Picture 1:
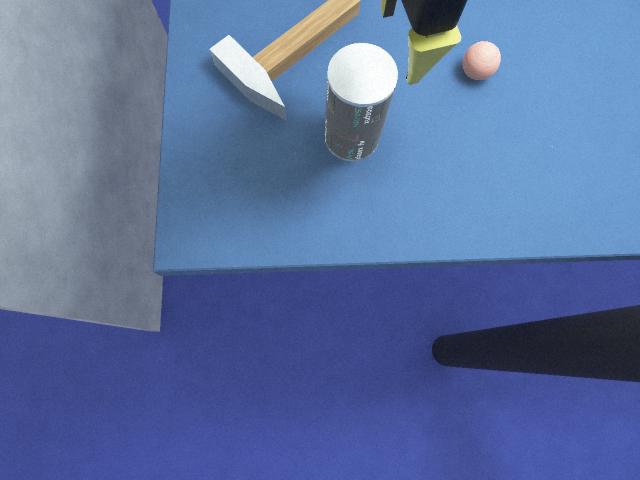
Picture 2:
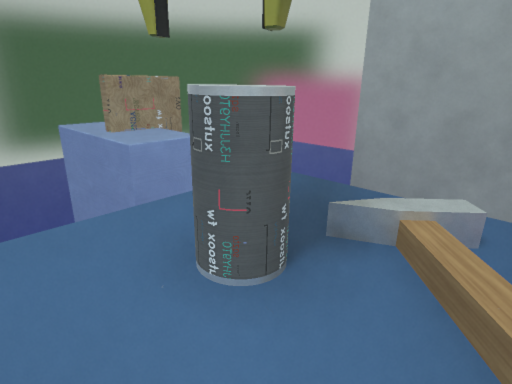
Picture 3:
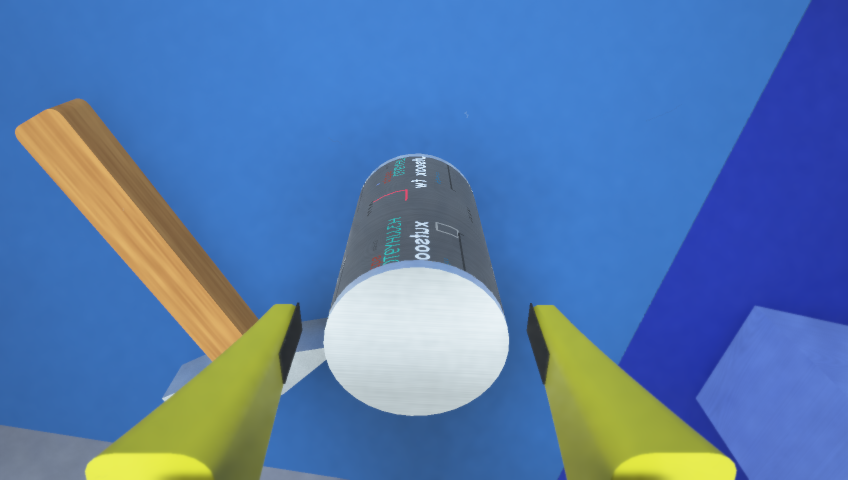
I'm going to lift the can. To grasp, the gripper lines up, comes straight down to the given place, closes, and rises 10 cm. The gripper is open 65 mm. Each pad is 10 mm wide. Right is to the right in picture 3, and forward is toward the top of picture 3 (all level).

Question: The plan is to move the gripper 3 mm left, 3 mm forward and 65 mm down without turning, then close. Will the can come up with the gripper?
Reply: No

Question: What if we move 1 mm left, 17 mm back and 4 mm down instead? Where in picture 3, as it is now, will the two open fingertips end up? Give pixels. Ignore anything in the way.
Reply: [305, 355] and [516, 355]

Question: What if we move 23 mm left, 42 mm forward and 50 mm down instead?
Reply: [249, 126] and [444, 128]

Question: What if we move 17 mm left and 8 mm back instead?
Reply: [244, 339] and [466, 340]

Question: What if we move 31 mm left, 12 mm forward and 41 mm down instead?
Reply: [229, 219] and [418, 220]

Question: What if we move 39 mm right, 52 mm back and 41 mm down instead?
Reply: [433, 362] and [594, 362]

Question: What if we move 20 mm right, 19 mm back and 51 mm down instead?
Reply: [383, 279] and [549, 280]

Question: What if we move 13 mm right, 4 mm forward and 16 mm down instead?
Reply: [351, 276] and [560, 277]

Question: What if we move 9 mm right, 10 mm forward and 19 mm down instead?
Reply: [337, 252] and [547, 253]
